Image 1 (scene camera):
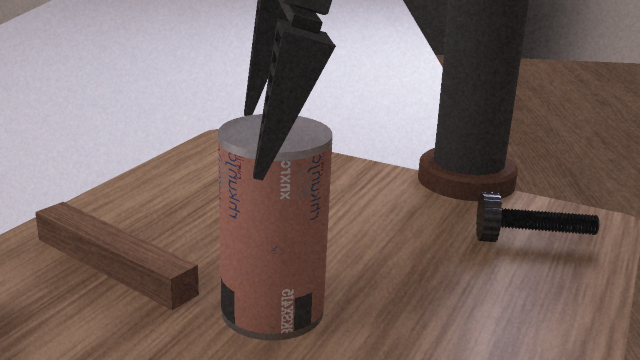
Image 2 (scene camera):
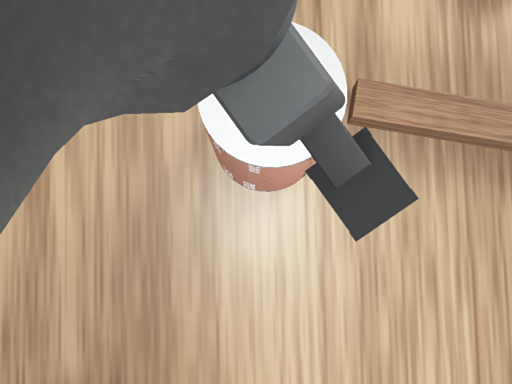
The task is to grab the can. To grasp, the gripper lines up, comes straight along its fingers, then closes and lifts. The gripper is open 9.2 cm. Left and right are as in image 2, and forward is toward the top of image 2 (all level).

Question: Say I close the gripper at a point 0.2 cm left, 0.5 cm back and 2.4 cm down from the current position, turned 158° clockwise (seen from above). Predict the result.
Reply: It's held firmly, and lifts cleanly.
